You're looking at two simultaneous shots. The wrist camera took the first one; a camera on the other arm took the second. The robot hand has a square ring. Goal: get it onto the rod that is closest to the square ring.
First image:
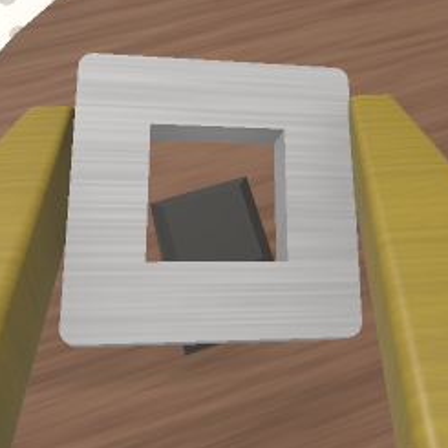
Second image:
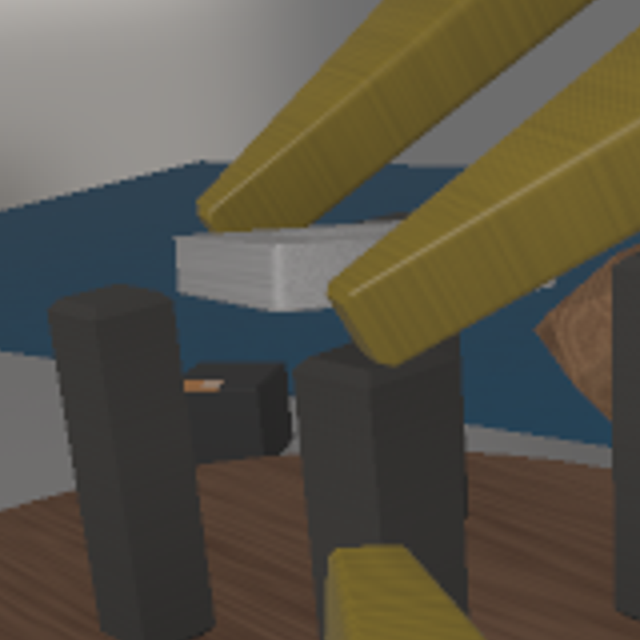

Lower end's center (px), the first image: (211, 204)
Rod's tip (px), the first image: (212, 232)
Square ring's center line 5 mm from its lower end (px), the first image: (216, 195)
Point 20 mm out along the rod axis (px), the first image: (214, 182)
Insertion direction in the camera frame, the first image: [-0.13, 0.43, 0.89]
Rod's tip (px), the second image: (372, 352)
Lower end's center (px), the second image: (357, 290)
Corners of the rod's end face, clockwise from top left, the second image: (308, 356), (375, 335), (437, 347), (369, 370)
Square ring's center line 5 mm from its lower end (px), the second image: (355, 246)
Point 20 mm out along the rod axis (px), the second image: (359, 181)
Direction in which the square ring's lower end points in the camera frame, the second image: [0.05, 0.96, 0.27]
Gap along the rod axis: 7.8 mm
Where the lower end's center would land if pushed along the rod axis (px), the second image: (362, 354)
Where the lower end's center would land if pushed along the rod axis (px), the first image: (211, 222)
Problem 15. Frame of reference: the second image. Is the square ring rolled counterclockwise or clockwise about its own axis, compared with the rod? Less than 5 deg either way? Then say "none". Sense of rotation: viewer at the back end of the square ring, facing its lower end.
Clockwise
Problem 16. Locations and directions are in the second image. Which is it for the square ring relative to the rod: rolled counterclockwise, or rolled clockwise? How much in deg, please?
16 deg clockwise
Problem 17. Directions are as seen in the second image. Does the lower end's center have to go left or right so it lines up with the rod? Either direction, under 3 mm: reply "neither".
neither
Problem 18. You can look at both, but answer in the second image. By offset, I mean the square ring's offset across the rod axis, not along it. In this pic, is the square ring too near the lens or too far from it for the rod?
Too near
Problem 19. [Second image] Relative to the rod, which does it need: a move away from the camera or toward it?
away
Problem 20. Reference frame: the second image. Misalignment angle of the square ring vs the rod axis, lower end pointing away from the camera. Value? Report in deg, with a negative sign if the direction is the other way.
-8
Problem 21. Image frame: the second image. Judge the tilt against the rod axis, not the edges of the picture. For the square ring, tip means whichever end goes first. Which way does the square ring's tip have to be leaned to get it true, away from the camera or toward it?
Away
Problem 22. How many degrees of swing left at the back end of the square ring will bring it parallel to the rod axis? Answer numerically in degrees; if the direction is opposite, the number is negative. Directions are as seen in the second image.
2
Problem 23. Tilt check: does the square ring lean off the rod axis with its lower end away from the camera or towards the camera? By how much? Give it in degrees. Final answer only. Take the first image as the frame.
5 deg away
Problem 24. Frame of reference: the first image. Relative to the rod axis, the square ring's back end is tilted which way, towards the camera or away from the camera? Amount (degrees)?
5 deg towards
